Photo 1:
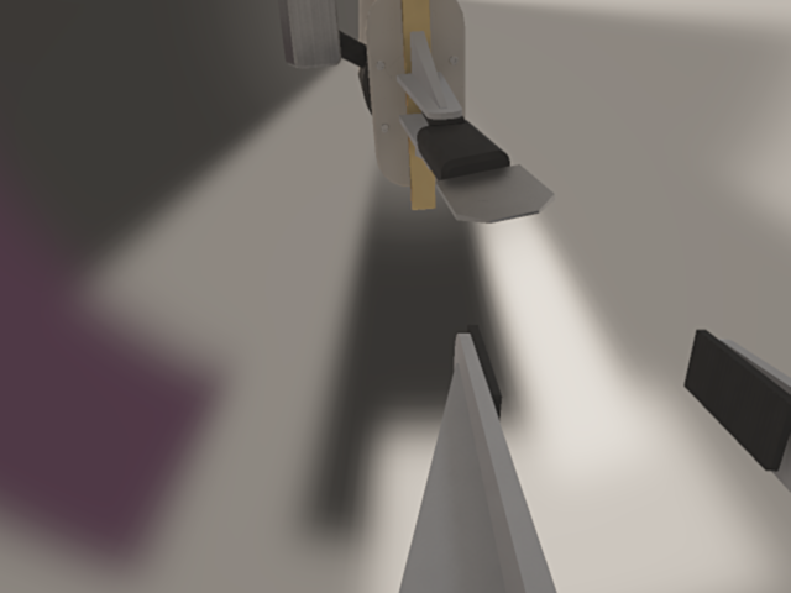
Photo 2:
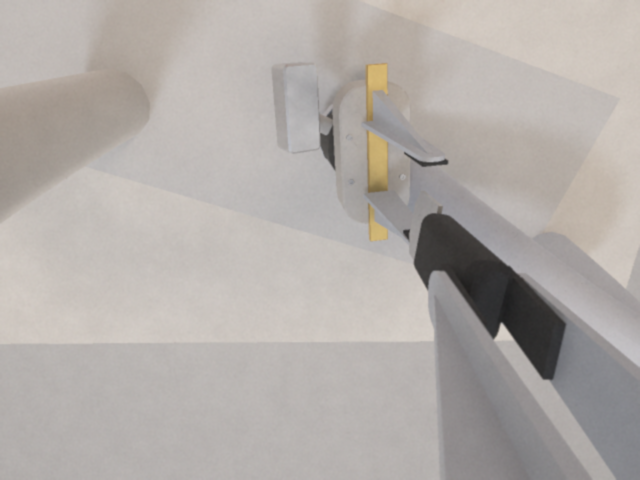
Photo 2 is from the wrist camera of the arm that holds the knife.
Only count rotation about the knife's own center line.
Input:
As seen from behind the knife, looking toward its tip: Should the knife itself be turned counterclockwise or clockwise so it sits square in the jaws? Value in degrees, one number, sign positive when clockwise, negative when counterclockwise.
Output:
-6
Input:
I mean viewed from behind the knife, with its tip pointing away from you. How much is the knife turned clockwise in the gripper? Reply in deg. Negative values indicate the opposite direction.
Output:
6
